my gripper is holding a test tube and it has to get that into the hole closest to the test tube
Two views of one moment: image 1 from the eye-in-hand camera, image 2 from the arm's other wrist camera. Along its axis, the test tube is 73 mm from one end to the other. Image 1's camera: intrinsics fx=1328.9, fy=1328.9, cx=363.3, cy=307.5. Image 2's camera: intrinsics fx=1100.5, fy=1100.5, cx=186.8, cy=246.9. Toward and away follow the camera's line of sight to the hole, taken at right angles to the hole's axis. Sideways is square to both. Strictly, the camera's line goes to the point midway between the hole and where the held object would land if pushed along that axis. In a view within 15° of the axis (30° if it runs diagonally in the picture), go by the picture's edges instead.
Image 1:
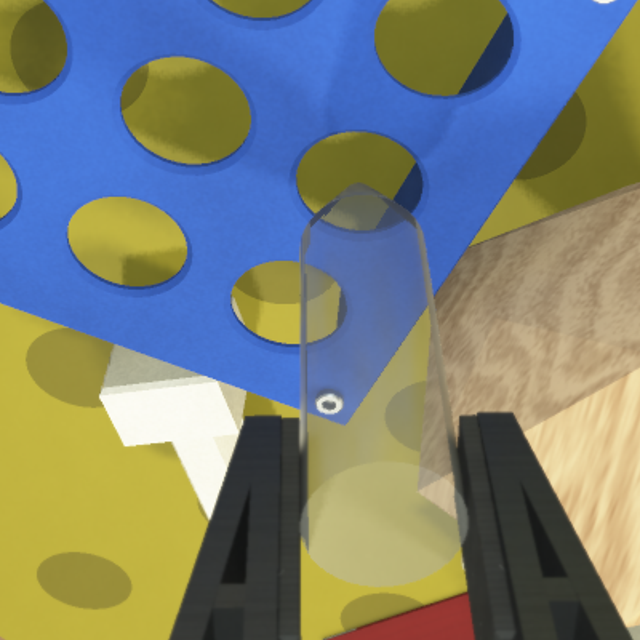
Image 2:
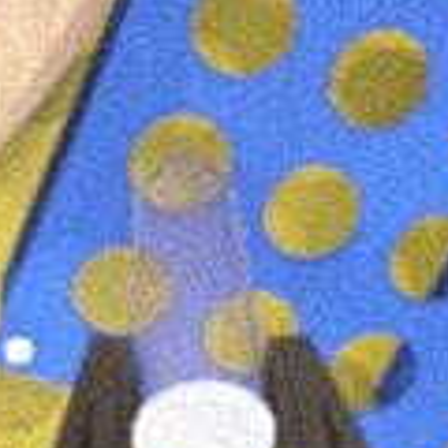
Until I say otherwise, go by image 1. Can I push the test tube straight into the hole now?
Not yet. Swing the test tube's back end 5° left and 9° to the far side, pivoting on its leading end. Shift the test tube 1.1 mm to the near side. Then push it straight in.
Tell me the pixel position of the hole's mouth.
[358, 187]
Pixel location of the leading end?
[358, 195]
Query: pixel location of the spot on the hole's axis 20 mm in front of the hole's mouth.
[350, 273]
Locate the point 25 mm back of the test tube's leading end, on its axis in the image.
[365, 283]
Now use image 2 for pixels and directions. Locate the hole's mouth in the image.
[182, 165]
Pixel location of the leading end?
[182, 160]
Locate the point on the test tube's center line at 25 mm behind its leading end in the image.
[188, 233]
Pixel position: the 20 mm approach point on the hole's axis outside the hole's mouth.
[198, 205]
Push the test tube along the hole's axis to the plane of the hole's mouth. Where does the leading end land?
[182, 159]
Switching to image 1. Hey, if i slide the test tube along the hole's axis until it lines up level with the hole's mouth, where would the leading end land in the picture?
[358, 193]
